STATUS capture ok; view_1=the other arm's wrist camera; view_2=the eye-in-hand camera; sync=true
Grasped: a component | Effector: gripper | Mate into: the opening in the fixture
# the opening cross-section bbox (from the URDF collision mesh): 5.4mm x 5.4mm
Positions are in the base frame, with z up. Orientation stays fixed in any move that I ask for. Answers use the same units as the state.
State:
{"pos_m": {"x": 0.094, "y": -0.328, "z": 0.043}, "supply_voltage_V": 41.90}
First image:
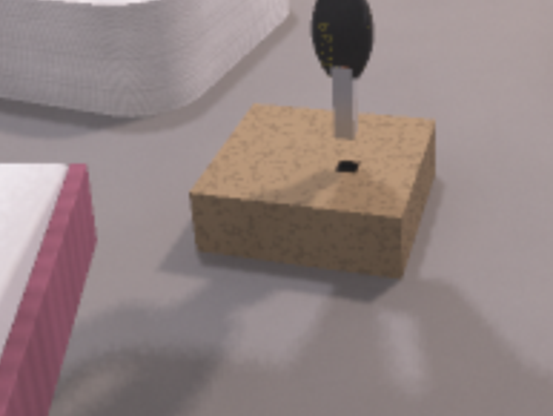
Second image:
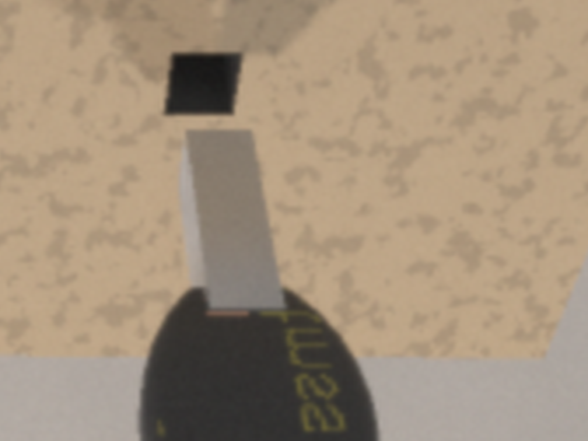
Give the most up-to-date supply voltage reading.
41.90 V
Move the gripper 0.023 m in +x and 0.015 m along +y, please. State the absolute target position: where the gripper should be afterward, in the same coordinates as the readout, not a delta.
{"x": 0.117, "y": -0.313, "z": 0.043}
